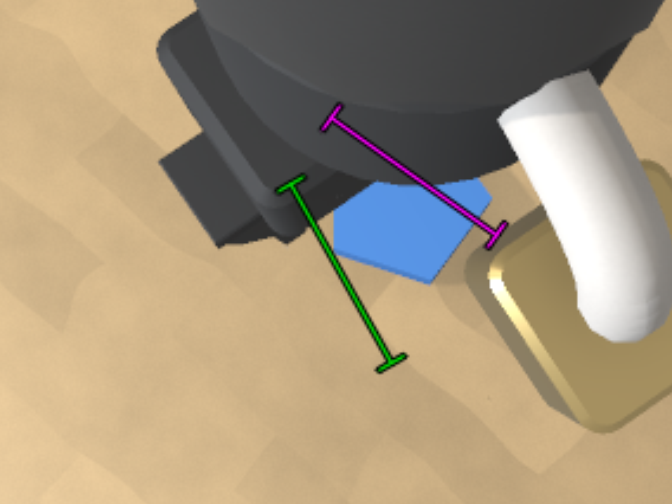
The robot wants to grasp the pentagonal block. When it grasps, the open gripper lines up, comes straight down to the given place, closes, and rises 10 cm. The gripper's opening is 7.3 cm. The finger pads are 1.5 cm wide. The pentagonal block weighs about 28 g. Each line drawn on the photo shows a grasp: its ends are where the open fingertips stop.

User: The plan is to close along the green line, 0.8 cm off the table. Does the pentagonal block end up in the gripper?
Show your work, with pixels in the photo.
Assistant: Open fingertips: [290, 184] and [391, 363]
Way in: clear.
The fingers overlap it by 0.6 cm from their tips.
They meet a corner or a slope.
That's too steep for friction to hold.
Answer: No.
